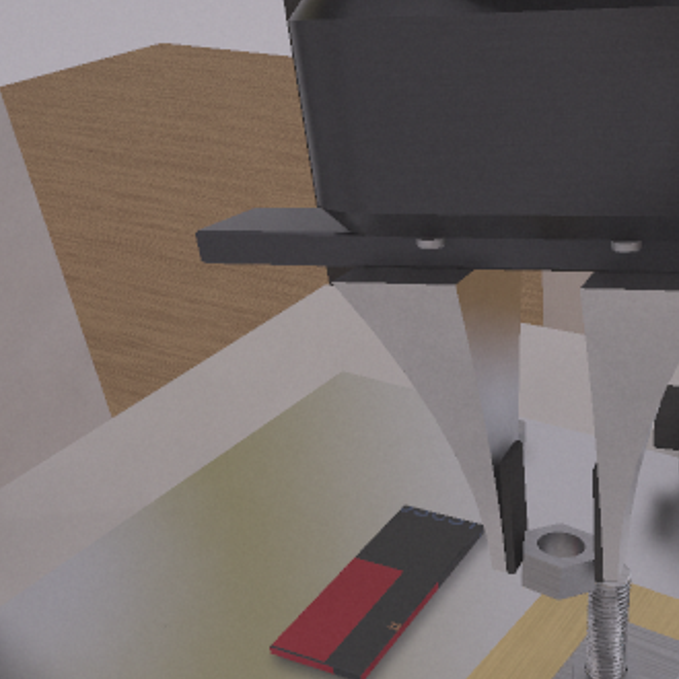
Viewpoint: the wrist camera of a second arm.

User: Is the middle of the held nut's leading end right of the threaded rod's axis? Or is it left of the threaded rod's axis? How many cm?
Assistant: left, 1.16 cm

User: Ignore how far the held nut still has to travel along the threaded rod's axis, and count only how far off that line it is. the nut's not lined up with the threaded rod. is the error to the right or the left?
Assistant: to the left

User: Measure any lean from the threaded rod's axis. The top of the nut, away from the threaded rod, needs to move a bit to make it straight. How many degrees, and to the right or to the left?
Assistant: 5° to the left

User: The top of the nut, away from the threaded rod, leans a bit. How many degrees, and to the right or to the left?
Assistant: 5° to the right

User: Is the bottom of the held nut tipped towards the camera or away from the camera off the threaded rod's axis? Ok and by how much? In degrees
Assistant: towards, 6 degrees

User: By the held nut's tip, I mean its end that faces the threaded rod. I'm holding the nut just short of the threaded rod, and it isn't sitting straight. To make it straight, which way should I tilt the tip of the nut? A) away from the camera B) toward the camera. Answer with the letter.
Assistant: A

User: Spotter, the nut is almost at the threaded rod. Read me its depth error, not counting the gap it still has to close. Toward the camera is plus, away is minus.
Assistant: +6.6 mm

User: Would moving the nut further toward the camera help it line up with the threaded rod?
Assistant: No
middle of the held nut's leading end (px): (557, 577)
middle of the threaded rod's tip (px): (609, 571)
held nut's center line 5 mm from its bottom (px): (559, 558)
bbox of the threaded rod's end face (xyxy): [588, 559, 630, 585]
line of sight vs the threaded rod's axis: 51 degrees
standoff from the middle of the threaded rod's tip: 0.35 cm
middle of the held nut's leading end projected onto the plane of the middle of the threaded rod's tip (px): (557, 589)
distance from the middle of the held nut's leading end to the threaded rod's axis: 1.34 cm
